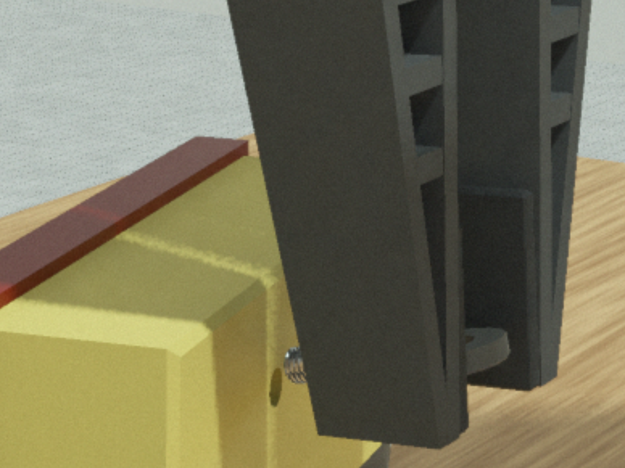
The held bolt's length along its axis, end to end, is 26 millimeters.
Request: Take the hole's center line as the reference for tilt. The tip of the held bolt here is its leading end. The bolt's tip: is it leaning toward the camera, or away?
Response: away
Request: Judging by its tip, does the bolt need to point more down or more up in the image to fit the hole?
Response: up
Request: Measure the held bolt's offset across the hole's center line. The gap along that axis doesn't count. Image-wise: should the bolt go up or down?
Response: Down
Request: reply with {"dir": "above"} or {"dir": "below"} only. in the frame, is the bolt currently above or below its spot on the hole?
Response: {"dir": "above"}
